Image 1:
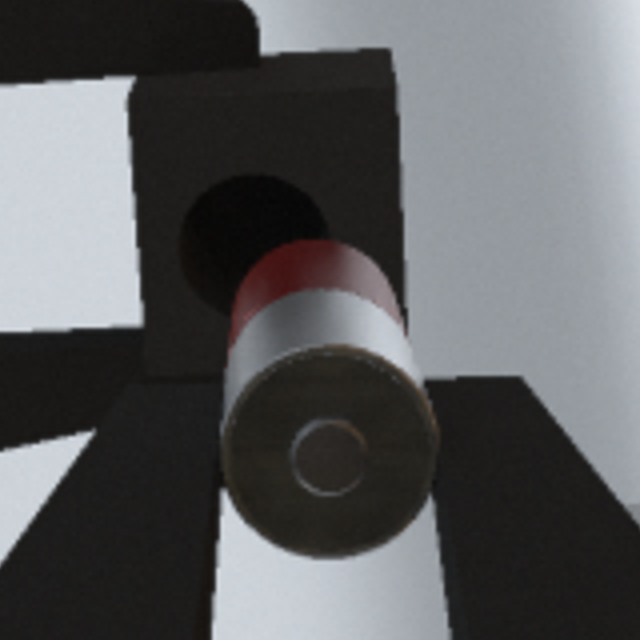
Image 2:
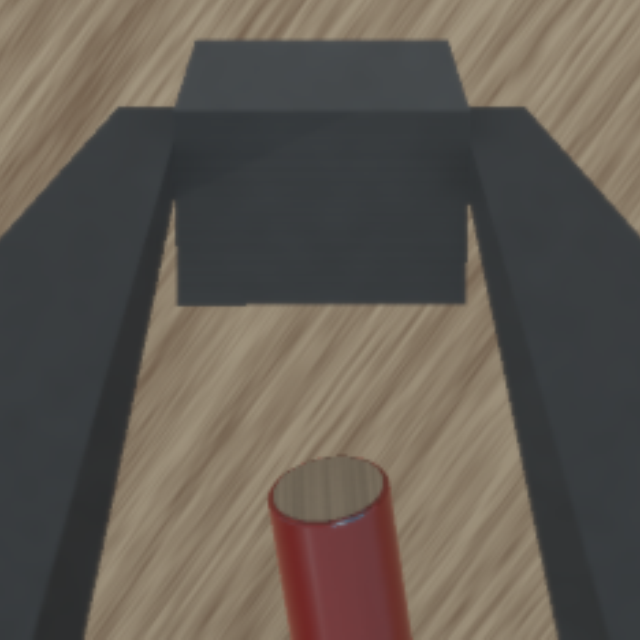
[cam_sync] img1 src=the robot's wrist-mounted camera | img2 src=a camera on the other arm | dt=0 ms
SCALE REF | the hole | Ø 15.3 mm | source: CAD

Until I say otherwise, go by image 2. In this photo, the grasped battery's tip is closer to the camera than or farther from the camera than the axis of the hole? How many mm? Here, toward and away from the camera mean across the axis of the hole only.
6 mm farther
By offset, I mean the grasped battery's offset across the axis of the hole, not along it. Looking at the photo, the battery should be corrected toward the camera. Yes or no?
Yes
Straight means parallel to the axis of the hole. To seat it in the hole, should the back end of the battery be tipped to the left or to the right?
left
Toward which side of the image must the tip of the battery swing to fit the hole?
Right
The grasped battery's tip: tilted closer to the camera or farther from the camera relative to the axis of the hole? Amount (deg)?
1° closer
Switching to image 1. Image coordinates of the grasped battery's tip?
x=315, y=320
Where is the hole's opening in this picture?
x=254, y=248
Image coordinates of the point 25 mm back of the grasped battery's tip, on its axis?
x=321, y=377
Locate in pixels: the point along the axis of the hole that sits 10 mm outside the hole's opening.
x=252, y=277
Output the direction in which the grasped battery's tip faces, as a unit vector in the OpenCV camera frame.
[-0.02, -0.12, 0.99]
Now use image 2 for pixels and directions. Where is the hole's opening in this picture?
x=309, y=258
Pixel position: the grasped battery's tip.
x=328, y=487
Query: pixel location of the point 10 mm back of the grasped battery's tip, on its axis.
x=339, y=563
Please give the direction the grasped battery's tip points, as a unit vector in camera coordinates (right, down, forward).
[-0.13, -0.96, -0.24]
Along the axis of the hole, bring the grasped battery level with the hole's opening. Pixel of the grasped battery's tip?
x=328, y=236
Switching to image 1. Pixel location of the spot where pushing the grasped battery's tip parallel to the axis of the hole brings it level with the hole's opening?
x=314, y=224
